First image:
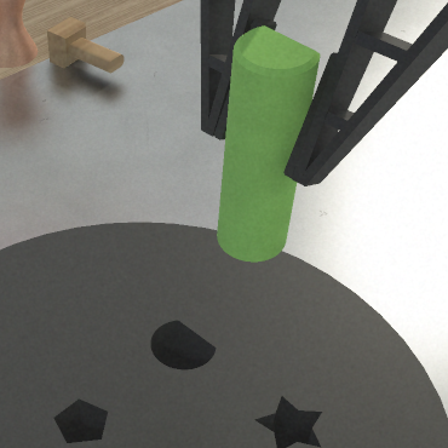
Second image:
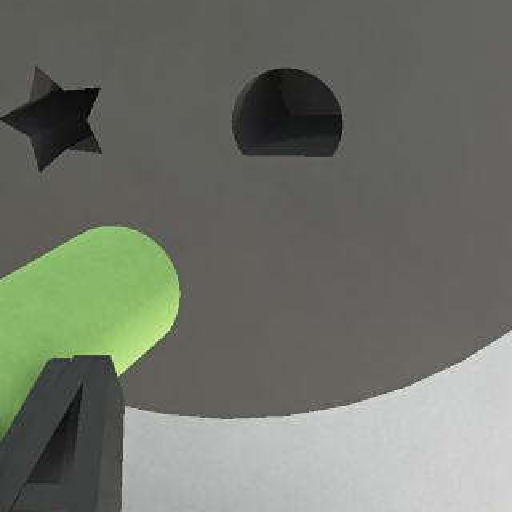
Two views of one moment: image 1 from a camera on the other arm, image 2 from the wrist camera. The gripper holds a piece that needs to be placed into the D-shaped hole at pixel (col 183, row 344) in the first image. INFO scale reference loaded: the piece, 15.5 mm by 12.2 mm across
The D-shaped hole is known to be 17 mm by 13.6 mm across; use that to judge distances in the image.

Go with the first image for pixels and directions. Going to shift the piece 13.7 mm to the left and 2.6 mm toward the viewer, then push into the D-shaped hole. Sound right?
No. Swing the piece's tail end 4° away from the viewer, pivoting on its tip. Then make that move, and push it straight in.
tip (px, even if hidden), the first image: (251, 239)
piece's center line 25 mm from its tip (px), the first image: (262, 154)
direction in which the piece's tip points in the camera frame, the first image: [0.05, 0.61, 0.79]
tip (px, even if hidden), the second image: (118, 289)
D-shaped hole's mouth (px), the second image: (287, 123)
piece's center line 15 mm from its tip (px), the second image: (41, 344)
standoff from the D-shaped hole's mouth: 35.7 mm
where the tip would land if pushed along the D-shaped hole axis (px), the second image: (228, 189)
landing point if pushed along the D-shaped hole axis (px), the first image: (237, 342)
